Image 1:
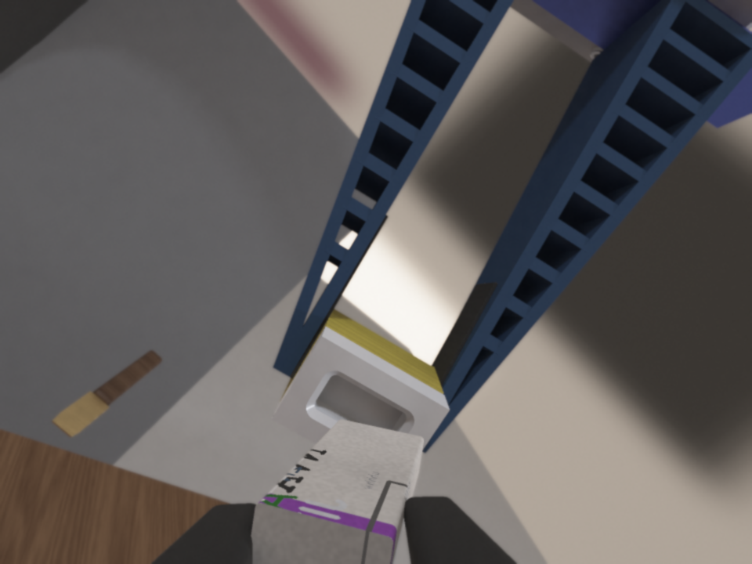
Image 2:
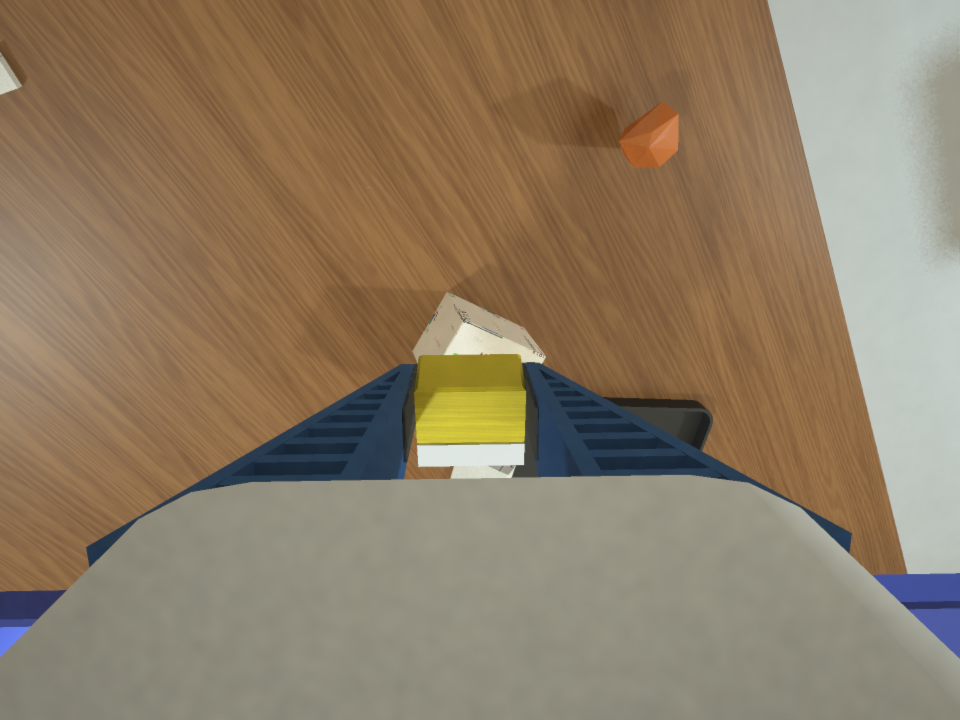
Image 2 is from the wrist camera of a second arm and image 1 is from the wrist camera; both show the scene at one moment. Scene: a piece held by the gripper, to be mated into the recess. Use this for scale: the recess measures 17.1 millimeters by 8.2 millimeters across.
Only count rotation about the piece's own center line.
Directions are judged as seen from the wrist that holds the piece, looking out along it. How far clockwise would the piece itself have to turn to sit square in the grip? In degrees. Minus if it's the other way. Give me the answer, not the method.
-10
